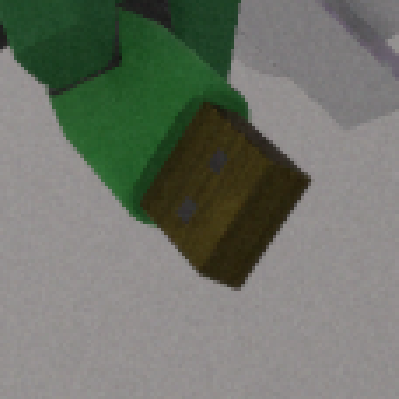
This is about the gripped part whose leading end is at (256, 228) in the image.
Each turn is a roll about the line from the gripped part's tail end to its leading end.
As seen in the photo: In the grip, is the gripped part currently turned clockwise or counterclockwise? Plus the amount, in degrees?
Counterclockwise, 17 degrees
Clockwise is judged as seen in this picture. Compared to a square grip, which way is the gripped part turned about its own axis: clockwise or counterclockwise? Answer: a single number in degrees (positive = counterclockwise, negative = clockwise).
17
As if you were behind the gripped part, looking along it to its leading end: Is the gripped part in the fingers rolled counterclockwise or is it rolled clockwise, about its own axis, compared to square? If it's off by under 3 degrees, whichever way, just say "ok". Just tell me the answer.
Clockwise
